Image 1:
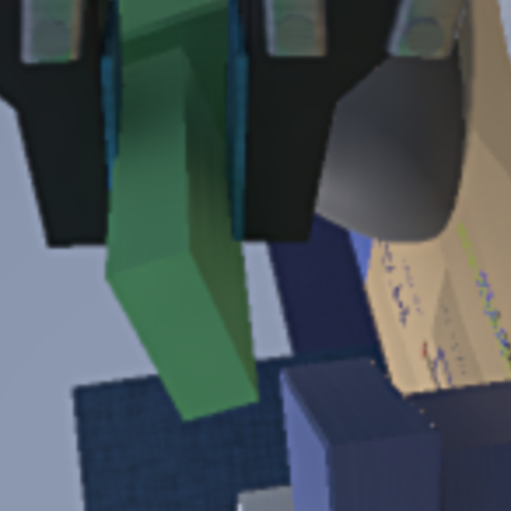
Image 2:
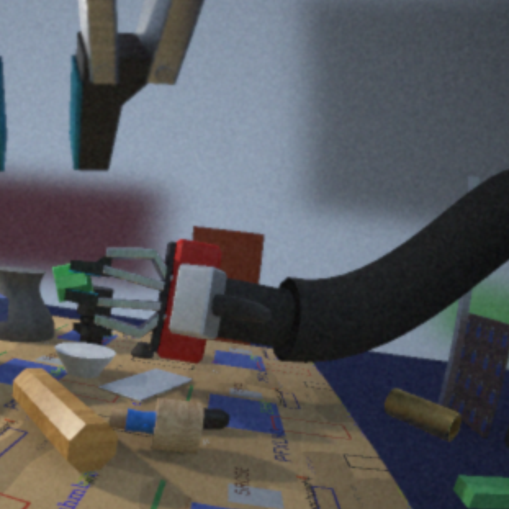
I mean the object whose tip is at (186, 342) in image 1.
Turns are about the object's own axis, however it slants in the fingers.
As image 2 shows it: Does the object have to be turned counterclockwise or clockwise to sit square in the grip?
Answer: clockwise

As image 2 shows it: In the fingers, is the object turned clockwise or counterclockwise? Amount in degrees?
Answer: counterclockwise, 20 degrees

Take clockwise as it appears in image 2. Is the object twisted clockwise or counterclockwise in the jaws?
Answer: counterclockwise

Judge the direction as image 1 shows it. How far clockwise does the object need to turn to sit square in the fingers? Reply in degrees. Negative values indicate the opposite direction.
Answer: 20
